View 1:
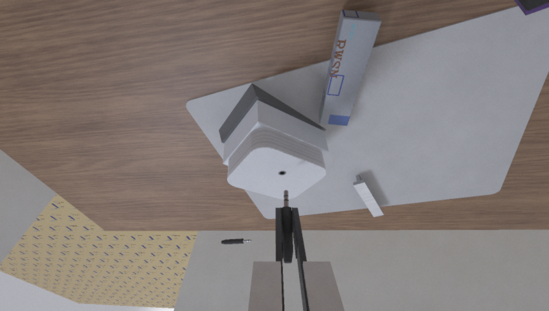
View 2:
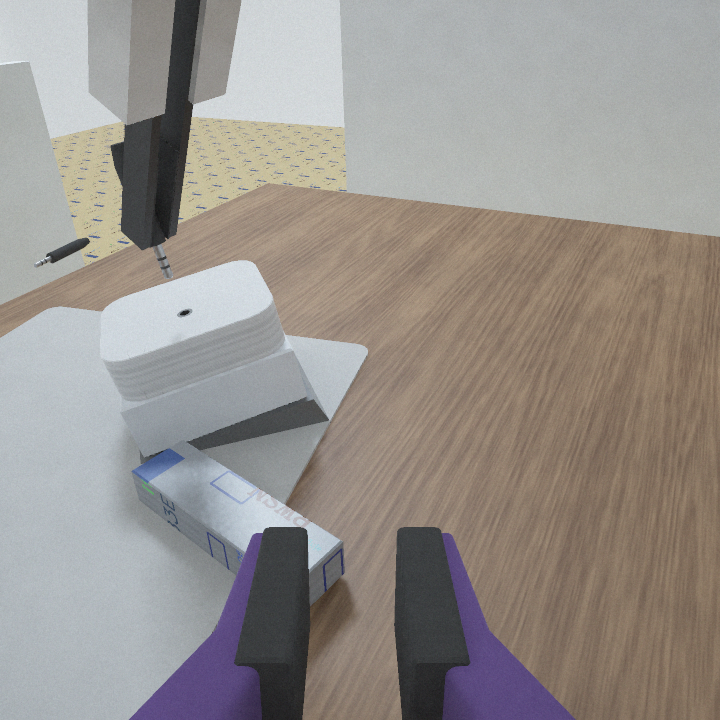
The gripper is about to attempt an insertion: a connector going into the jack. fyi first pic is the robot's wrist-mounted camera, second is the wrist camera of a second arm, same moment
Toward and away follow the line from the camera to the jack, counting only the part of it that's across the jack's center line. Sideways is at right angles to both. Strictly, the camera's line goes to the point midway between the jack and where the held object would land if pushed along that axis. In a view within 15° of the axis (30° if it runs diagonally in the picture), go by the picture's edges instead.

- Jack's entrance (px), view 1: (282, 173)
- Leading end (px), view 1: (285, 190)
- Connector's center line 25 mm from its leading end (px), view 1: (286, 223)
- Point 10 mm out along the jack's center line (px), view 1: (283, 183)
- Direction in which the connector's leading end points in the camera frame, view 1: [0.00, -0.83, 0.55]
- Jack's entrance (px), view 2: (184, 313)
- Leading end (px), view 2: (169, 277)
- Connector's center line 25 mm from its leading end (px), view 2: (144, 214)
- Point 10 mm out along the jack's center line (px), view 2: (176, 291)
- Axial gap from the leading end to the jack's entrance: 1.70 cm
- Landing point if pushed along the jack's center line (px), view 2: (184, 315)
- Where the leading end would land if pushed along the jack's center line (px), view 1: (284, 171)

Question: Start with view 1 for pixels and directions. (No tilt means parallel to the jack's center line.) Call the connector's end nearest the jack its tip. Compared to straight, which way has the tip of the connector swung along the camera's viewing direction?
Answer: Toward the camera

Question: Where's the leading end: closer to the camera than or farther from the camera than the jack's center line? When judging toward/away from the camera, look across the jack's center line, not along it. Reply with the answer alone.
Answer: Closer

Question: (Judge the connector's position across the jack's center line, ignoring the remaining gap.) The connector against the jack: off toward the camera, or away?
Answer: toward the camera
